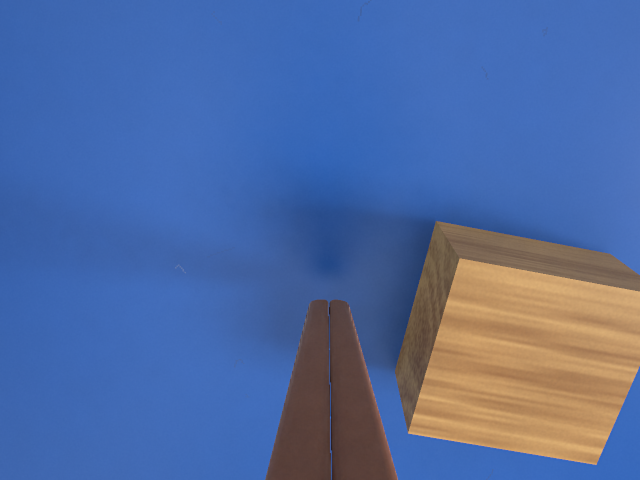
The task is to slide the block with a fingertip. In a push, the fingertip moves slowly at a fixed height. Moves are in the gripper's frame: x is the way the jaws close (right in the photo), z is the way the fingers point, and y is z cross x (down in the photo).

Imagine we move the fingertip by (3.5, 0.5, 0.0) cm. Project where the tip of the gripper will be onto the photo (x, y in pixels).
(463, 325)

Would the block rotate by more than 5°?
No

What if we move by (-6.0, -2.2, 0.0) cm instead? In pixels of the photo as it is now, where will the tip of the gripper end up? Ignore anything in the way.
(89, 219)
